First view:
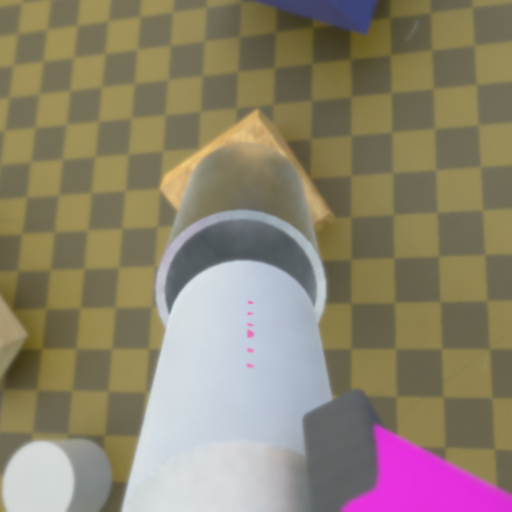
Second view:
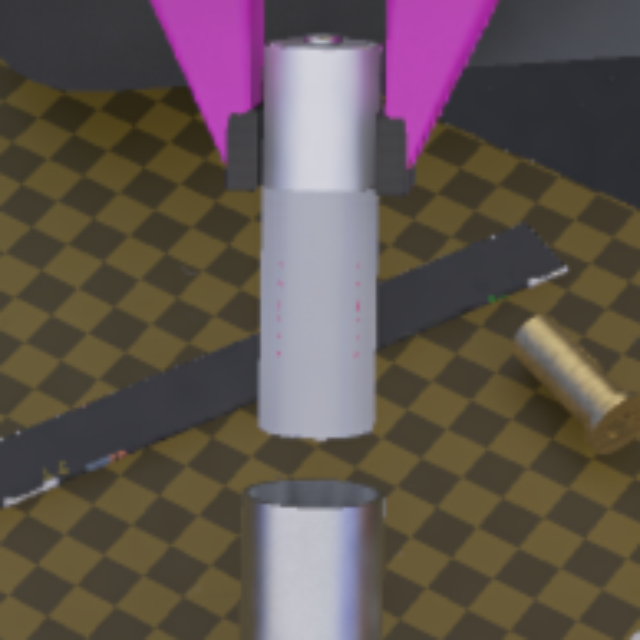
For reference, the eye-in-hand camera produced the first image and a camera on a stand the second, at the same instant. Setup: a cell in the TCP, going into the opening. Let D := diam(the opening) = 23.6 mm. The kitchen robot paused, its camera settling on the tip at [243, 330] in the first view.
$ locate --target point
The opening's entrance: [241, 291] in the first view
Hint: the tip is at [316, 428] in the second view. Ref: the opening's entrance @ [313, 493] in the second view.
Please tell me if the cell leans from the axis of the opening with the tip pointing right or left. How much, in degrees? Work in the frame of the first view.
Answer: 0.2° left
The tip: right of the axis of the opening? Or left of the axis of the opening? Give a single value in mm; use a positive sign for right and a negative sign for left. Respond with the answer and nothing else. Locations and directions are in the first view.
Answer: 0.5
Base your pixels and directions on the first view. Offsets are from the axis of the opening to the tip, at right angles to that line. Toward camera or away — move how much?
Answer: 0.9 mm toward the camera.
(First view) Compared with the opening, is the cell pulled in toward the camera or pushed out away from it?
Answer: Pushed out
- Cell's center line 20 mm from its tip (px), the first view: [241, 403]
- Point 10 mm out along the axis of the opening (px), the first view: [240, 318]
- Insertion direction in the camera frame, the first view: [-0.04, -0.22, 0.97]
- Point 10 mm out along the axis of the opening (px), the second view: [314, 439]
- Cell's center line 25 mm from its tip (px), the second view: [318, 292]
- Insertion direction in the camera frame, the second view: [-0.01, 0.97, 0.23]
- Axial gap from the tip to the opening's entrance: 11.9 mm
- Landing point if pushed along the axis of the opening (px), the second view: [314, 492]
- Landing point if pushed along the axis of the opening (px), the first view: [244, 297]
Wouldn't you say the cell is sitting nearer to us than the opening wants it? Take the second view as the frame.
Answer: No
